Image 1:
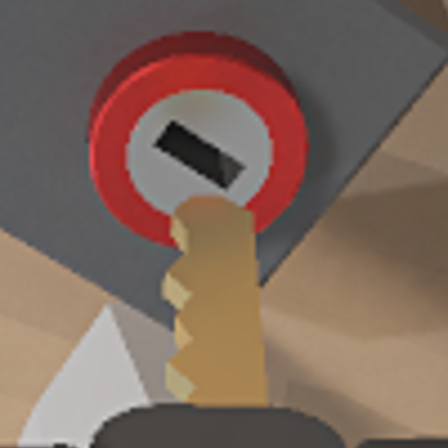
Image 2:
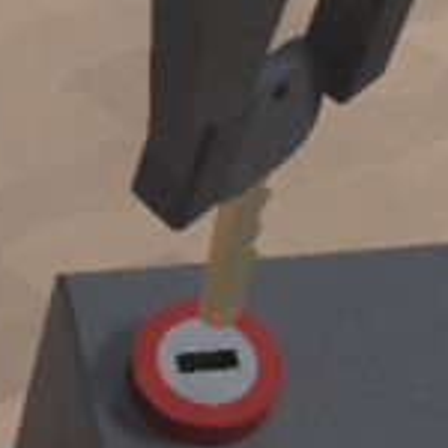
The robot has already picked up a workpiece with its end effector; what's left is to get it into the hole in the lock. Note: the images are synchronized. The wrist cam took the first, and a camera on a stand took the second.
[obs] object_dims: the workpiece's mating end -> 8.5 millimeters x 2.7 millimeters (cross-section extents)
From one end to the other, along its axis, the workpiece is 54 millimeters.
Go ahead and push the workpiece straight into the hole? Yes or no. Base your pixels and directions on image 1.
No. Tilt the workpiece's rear end 3° to the right and 5° toward the viewer, pivoting on its tip. Turn it 34° clockwise, as seen from its rear end. Then guide it straight in.
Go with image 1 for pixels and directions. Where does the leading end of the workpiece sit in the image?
(205, 206)
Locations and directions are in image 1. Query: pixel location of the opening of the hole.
(199, 155)
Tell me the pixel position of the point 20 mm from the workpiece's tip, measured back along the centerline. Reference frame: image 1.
(212, 332)
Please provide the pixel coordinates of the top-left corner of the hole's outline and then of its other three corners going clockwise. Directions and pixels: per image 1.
(172, 119), (246, 166), (226, 191), (152, 144)
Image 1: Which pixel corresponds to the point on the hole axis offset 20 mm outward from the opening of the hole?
(214, 253)
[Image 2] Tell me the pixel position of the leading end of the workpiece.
(221, 320)
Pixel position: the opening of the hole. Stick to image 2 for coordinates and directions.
(207, 361)
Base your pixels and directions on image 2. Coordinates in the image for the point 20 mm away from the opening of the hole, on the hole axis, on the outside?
(231, 285)
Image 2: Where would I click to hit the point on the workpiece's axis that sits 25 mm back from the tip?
(244, 206)
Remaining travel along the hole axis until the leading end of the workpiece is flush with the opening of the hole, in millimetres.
11 mm
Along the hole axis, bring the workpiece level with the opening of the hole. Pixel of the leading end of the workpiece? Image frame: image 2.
(208, 361)
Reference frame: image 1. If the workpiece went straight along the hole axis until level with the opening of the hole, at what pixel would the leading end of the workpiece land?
(197, 154)
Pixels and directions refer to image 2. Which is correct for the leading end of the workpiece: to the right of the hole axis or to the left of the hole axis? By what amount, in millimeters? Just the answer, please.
0 mm
